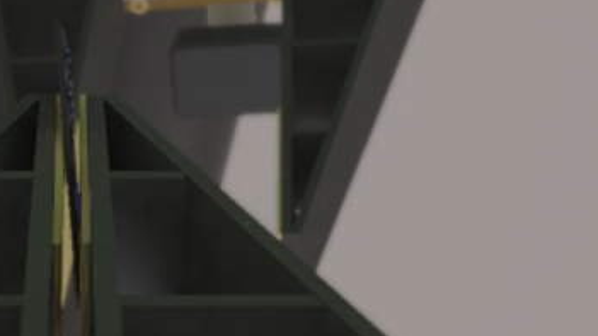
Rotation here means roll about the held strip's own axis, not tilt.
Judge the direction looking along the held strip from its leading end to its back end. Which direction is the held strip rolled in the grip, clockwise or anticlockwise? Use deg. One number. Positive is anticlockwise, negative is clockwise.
-4.5
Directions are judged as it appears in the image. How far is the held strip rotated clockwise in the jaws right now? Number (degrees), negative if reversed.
-4.5
